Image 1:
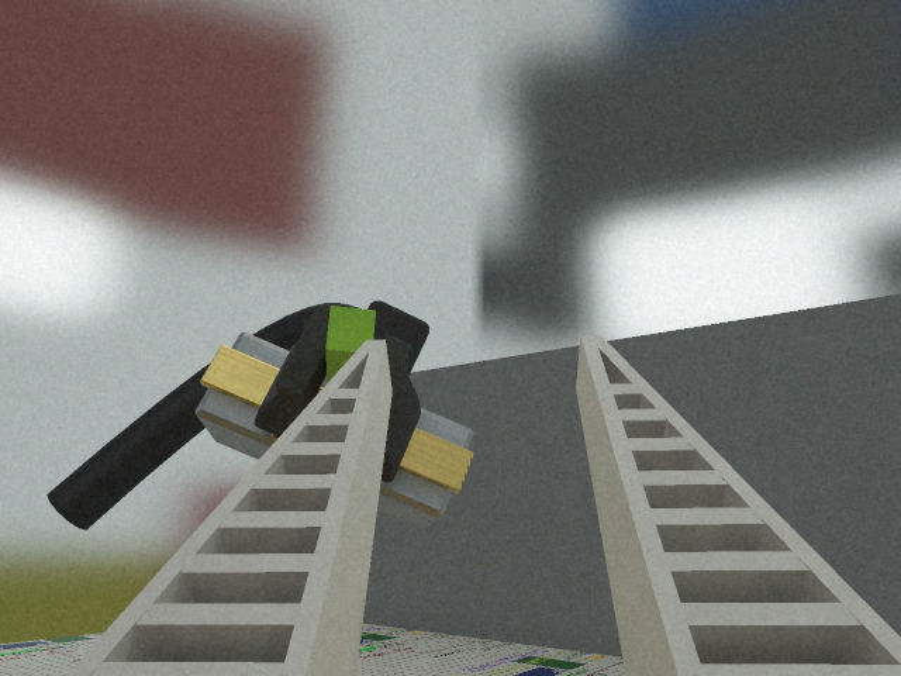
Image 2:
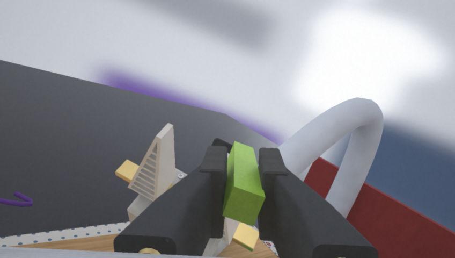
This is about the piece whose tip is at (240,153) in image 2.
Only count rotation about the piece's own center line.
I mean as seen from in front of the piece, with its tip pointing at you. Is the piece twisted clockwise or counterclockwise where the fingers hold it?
counterclockwise
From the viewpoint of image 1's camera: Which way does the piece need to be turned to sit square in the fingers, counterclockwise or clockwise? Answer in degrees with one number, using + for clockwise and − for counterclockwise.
+19
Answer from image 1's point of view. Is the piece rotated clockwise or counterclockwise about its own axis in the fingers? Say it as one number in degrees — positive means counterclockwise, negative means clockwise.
+19
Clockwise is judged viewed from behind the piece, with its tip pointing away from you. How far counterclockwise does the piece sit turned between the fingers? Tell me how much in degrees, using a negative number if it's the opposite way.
-19
